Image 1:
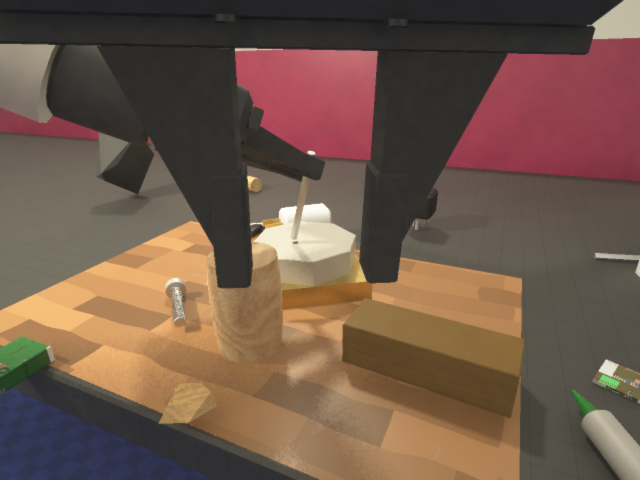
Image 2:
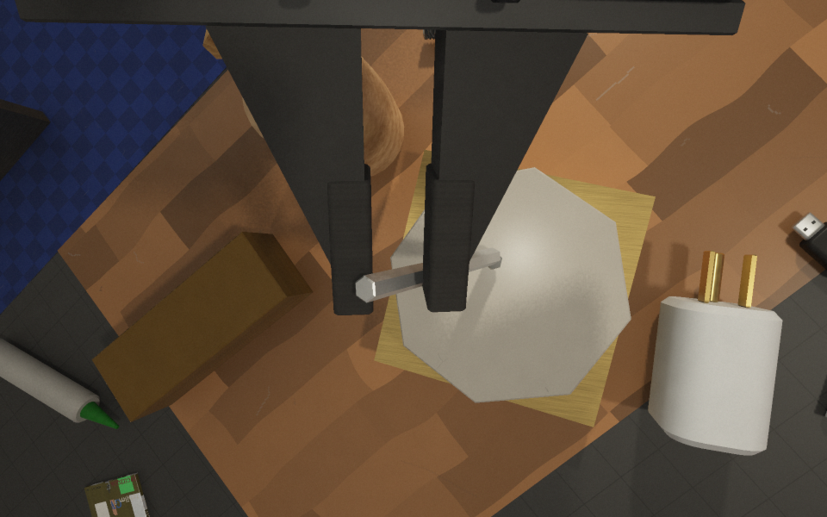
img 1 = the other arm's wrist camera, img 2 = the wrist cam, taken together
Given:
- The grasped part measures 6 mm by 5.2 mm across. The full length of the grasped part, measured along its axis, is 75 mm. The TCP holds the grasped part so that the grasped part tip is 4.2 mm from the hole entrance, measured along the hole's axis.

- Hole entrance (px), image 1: [296, 242]
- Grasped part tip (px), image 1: [293, 238]
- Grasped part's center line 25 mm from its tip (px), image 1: [299, 212]
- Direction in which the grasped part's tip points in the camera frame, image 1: [-0.20, 0.78, 0.60]
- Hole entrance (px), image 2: [493, 260]
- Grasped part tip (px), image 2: [493, 256]
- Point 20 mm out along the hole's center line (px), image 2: [489, 261]
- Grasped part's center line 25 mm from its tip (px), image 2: [462, 263]
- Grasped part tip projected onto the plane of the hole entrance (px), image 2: [494, 256]
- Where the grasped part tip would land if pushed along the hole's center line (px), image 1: [293, 242]

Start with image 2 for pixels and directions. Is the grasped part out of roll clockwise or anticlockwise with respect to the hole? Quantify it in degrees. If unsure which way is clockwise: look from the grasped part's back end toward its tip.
16.0 degrees anticlockwise

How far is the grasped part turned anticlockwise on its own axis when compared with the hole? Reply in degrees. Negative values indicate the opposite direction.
16.0

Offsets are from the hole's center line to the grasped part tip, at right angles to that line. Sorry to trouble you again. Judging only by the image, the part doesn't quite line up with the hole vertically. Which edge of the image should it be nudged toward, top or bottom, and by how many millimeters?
Bottom, 1.7 mm

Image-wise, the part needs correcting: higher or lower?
Lower

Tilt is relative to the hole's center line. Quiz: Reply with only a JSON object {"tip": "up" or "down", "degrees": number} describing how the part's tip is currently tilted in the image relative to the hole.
{"tip": "up", "degrees": 5.3}

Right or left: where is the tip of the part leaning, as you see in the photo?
right

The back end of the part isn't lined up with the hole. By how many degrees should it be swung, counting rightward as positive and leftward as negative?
+18.2°

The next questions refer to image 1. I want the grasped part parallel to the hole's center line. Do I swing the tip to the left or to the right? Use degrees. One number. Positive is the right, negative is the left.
11.2

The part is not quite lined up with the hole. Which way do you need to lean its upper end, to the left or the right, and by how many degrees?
To the left, 11.2°
